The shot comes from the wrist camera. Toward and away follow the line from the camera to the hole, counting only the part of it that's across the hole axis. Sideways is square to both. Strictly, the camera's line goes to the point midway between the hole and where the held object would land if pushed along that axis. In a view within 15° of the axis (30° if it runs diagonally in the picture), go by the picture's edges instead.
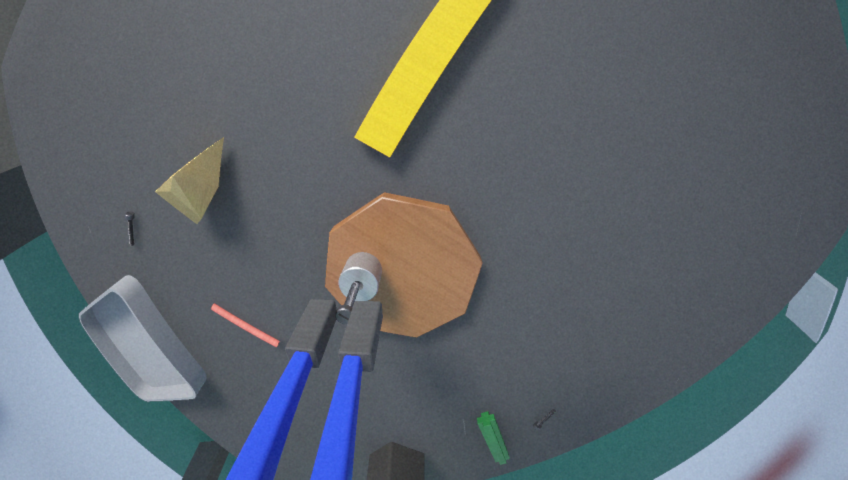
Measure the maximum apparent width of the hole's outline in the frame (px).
11

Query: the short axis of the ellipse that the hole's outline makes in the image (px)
9

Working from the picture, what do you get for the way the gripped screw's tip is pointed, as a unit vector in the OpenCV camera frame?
[-0.02, -0.36, 0.93]

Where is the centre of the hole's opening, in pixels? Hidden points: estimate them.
[357, 285]

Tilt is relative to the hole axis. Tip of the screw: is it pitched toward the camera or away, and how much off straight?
Away, 3°

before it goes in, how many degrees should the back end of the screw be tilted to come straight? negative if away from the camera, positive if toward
-3°

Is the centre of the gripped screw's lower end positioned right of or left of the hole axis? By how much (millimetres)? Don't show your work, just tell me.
1 mm left

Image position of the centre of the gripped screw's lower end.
[355, 285]

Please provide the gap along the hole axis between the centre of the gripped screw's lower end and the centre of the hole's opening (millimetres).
3

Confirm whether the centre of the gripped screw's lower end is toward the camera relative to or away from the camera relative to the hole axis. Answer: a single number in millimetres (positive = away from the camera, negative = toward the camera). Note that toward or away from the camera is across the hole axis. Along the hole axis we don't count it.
-2

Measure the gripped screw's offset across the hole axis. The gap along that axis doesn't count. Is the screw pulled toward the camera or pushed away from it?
pulled

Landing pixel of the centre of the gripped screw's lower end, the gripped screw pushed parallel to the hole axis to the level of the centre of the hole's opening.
[356, 281]

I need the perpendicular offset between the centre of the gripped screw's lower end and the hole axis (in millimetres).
2
